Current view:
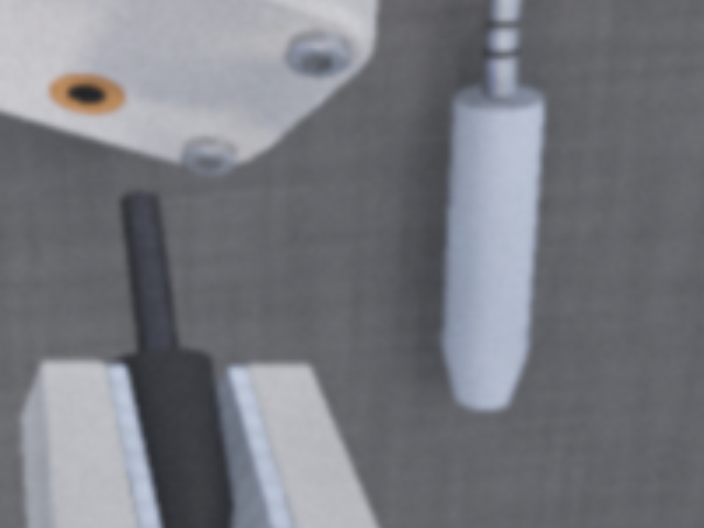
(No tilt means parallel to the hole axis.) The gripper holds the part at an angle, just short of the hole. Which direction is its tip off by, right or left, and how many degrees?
Left, 13 degrees
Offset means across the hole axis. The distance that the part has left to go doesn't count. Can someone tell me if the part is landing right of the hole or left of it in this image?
It's landing right of it.
